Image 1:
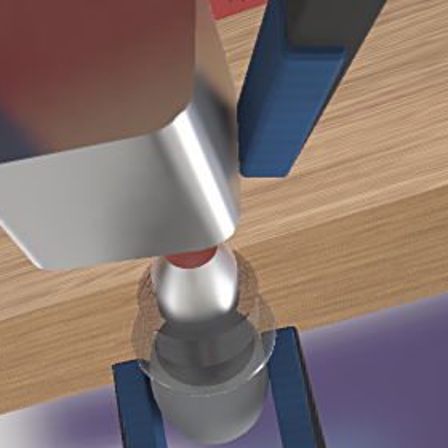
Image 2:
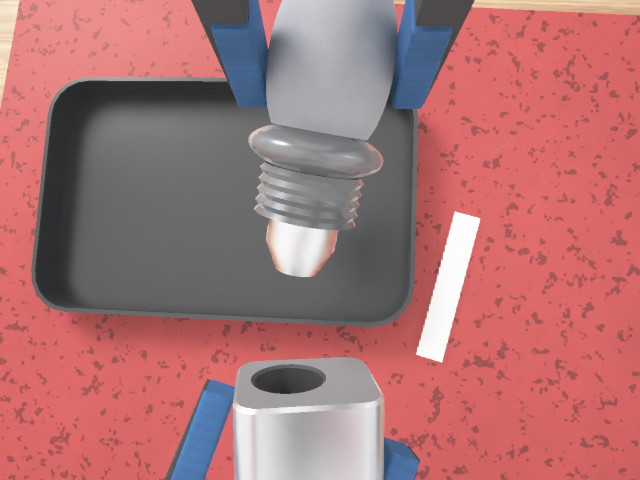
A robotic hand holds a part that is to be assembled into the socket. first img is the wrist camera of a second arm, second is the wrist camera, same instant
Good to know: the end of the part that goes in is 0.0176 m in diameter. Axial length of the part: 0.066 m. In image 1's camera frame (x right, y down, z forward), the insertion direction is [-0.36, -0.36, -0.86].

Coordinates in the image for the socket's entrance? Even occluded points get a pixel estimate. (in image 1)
(158, 165)

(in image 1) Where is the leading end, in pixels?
(190, 247)

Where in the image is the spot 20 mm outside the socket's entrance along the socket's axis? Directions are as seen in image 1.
(190, 230)

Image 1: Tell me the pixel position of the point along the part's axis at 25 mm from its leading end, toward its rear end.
(200, 318)

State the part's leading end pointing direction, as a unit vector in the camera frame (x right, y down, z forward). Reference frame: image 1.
[-0.19, -0.49, -0.85]

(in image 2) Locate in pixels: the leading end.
(295, 269)

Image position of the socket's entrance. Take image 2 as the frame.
(288, 377)

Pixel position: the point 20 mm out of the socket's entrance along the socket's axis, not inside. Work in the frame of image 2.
(287, 302)

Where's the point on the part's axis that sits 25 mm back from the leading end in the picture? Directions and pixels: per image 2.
(312, 173)

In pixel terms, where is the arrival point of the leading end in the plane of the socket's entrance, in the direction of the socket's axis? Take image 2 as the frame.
(296, 375)

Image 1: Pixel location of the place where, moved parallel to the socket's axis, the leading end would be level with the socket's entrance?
(146, 160)

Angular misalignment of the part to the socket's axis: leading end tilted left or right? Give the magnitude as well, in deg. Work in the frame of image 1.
12° right

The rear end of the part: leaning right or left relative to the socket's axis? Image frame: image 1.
Left

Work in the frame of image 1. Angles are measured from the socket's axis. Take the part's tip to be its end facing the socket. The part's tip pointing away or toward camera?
away

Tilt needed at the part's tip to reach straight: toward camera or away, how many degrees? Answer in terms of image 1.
Toward, 4°

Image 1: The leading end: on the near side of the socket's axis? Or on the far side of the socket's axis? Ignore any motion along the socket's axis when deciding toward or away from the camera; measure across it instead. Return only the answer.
Far side

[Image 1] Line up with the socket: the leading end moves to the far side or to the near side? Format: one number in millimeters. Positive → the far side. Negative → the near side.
-2.3
